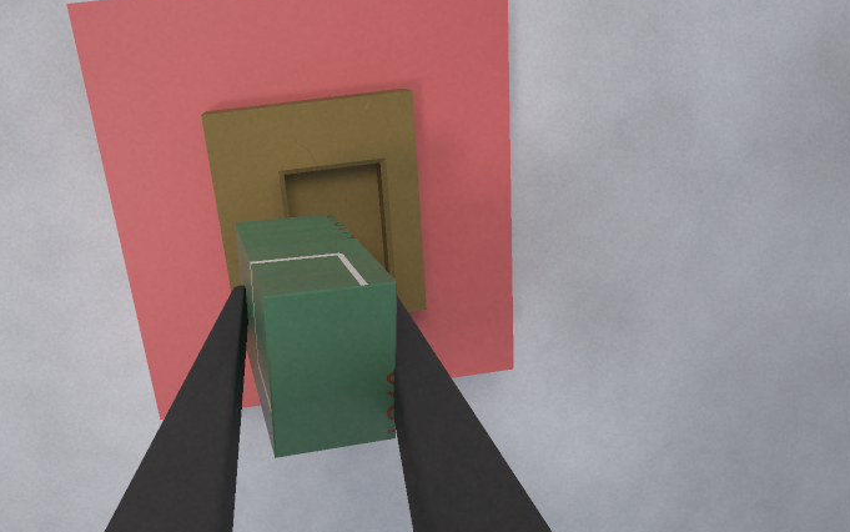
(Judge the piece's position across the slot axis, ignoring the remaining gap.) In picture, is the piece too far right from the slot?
No

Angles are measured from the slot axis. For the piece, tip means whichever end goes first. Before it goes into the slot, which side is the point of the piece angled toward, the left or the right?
It's angled toward the left.

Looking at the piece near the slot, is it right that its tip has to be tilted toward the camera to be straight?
No

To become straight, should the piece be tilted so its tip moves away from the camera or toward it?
It should be tilted so its tip moves away from the camera.

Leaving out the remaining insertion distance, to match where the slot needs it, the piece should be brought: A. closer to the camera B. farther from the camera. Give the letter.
A

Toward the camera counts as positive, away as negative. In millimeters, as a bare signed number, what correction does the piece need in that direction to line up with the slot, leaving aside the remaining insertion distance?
2

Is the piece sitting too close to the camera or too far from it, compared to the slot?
Too far

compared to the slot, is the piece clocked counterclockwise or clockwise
clockwise
